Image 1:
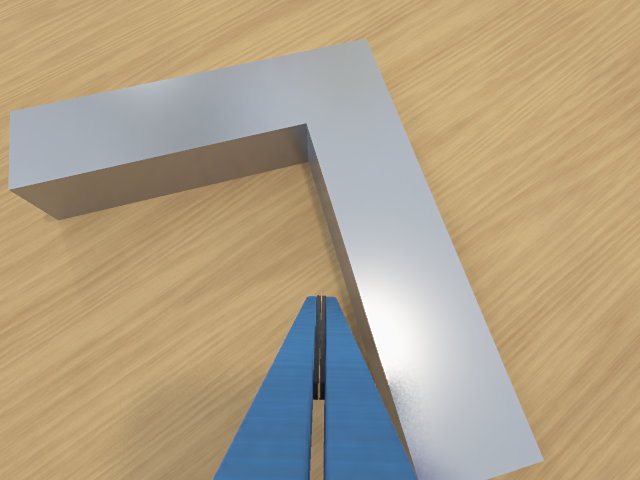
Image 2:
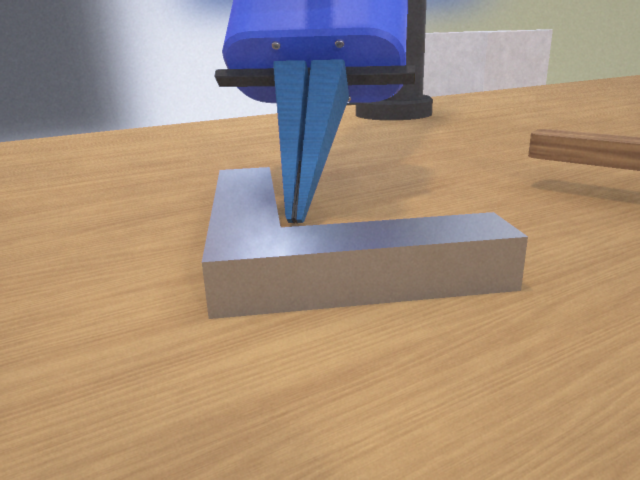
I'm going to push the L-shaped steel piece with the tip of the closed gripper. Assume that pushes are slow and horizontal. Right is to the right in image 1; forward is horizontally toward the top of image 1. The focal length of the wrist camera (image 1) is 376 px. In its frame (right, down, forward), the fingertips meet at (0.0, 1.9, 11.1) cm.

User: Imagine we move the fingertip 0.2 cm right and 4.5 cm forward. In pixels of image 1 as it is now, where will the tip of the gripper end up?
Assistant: (327, 169)

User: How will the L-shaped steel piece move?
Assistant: It slides, and turns counterclockwise by about 5° (seen from above).

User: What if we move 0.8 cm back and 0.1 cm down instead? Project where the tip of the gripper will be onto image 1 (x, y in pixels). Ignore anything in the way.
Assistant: (321, 330)

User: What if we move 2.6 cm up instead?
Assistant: (321, 280)

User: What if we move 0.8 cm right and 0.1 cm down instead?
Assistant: (348, 303)

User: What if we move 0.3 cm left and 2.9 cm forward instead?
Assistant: (310, 211)
